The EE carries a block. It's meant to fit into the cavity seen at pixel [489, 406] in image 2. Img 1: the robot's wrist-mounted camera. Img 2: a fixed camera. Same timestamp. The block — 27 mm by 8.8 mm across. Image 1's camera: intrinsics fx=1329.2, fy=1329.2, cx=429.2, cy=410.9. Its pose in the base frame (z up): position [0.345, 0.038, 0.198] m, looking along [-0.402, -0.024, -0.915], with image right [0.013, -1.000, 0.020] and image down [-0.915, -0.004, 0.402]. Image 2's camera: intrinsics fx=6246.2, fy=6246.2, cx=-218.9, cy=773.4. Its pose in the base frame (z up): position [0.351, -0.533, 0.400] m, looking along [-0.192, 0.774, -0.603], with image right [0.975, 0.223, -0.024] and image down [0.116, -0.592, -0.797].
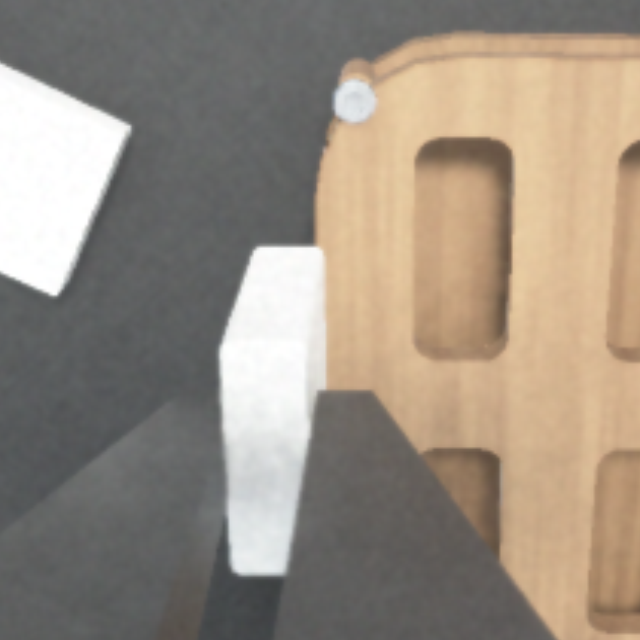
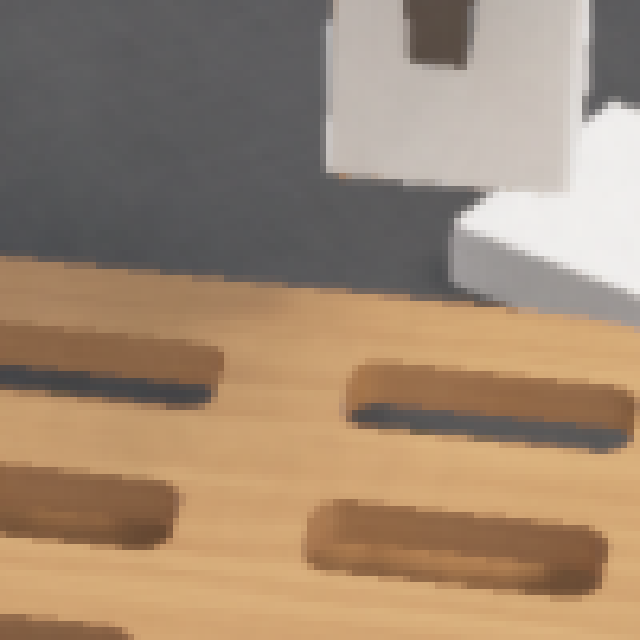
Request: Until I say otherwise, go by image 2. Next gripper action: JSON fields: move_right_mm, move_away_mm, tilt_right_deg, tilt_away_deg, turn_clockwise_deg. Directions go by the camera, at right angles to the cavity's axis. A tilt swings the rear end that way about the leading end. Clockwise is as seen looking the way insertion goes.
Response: {"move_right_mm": 5.3, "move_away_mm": -23.1, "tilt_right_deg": 0, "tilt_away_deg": 0, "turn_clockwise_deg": 0}
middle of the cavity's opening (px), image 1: (462, 253)
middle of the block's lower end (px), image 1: (291, 348)
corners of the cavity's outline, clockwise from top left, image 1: (414, 137), (516, 138), (507, 361), (412, 361)
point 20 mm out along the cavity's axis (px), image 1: (469, 301)
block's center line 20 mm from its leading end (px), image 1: (278, 411)
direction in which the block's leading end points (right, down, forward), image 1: [-0.02, -0.40, 0.92]
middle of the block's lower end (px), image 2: (452, 165)
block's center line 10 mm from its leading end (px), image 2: (456, 86)
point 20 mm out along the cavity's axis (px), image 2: (498, 249)
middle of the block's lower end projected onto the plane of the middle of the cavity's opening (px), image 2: (446, 289)
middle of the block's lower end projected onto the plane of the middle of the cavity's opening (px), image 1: (299, 306)
